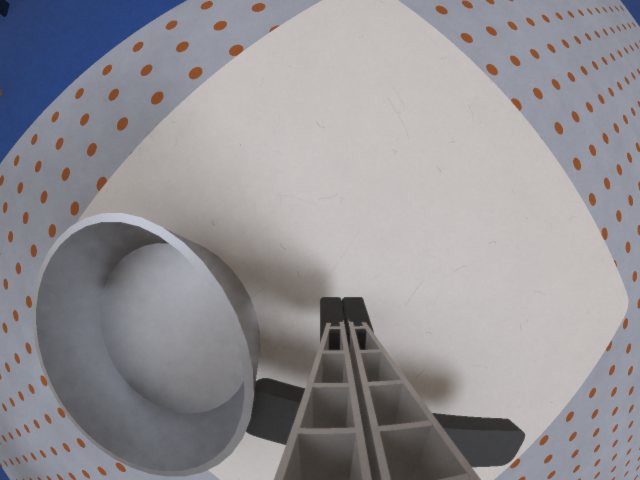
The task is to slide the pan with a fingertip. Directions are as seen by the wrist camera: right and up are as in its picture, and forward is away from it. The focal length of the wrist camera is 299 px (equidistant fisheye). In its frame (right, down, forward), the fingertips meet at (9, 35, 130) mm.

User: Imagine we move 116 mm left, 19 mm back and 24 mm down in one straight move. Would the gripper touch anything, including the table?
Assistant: Yes.

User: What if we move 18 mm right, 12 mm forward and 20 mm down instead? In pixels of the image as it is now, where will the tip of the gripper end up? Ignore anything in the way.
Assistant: (375, 349)

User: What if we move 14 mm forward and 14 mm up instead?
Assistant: (339, 282)
